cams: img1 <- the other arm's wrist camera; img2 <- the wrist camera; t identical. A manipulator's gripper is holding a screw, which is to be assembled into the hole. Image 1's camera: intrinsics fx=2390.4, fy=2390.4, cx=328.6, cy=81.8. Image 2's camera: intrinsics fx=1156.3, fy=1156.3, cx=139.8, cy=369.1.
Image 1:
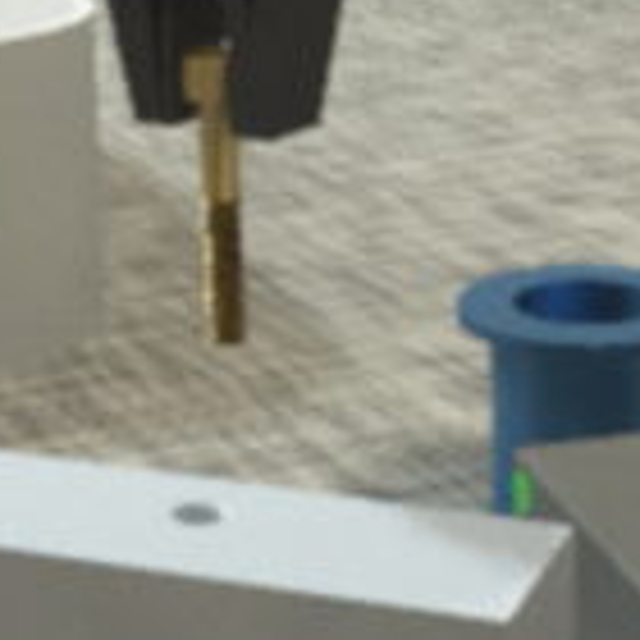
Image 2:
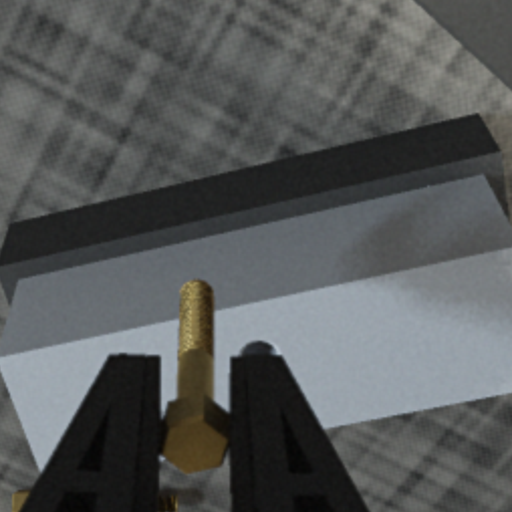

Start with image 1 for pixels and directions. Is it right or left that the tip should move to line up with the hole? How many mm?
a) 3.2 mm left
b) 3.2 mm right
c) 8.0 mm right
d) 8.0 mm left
a

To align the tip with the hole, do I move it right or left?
left

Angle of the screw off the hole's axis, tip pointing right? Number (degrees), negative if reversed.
1

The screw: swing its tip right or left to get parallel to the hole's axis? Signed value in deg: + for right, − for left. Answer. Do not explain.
-1

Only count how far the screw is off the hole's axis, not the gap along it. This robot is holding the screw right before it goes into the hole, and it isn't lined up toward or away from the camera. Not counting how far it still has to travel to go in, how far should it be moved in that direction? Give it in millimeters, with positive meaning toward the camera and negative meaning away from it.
+17.1 mm

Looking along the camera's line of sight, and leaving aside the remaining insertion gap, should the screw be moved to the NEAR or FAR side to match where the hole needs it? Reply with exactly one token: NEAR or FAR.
NEAR

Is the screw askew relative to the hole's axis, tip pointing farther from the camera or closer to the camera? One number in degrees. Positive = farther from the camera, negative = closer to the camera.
0
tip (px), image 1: (228, 341)
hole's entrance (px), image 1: (200, 513)
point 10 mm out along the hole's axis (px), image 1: (196, 412)
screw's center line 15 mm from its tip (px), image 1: (221, 196)
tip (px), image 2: (197, 293)
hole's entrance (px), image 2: (259, 358)
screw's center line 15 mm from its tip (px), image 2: (196, 364)
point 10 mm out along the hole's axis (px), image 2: (263, 401)
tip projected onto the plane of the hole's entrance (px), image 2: (197, 251)
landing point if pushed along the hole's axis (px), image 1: (231, 445)

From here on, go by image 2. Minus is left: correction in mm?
7.2 mm

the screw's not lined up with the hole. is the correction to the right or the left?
to the right
